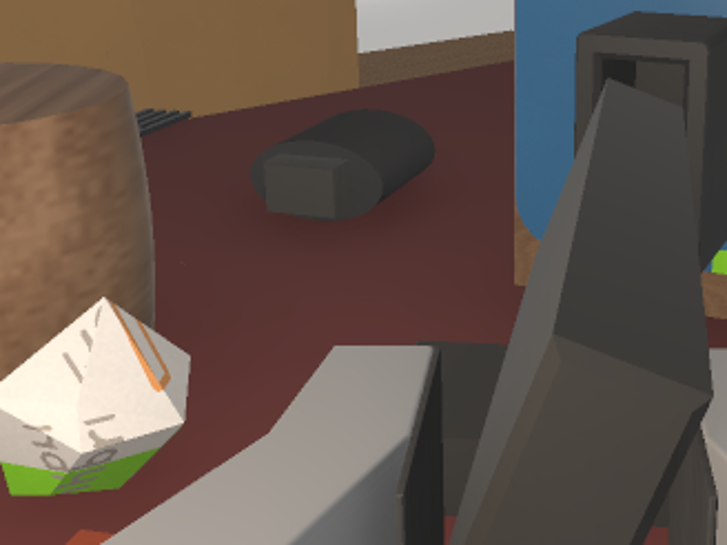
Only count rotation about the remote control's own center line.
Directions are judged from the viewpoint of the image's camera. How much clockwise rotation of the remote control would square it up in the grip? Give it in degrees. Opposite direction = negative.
-20
